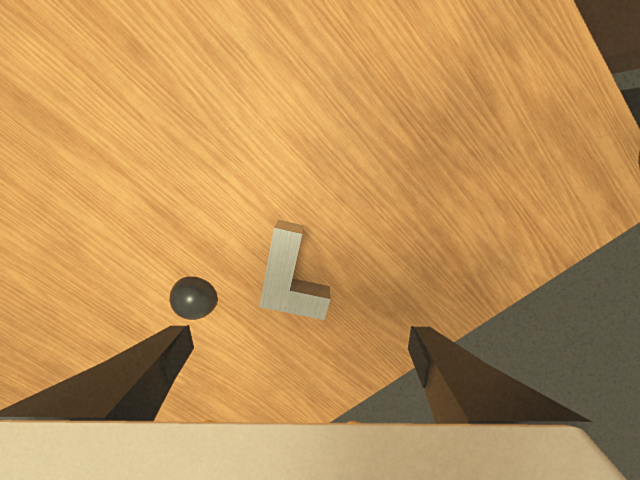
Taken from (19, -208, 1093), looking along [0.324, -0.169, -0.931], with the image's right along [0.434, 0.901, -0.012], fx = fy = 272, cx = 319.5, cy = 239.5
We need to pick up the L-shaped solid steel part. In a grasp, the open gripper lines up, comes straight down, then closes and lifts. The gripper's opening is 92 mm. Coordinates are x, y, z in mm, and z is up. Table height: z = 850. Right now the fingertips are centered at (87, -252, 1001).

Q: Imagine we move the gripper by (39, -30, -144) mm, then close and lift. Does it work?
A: Yes.

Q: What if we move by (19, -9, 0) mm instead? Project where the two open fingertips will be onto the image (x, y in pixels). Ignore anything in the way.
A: (199, 373) and (402, 374)

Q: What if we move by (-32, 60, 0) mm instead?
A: (278, 212) and (543, 212)

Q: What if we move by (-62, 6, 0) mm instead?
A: (101, 199) and (366, 199)

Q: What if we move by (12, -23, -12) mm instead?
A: (179, 352) and (365, 353)
